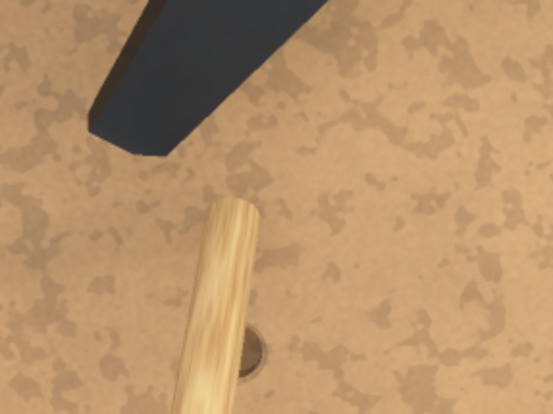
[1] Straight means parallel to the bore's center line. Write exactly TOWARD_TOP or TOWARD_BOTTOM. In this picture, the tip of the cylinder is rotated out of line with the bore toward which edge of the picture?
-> TOWARD_TOP
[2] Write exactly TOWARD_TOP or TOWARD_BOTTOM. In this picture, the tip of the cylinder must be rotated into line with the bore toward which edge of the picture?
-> TOWARD_BOTTOM
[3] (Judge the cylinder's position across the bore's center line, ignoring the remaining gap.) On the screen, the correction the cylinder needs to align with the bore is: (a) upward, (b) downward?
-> (b) downward
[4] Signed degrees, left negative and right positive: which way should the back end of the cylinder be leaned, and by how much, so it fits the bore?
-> +3°
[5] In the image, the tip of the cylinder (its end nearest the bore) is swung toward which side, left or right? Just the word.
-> right
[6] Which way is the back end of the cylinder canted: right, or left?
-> It's canted left.
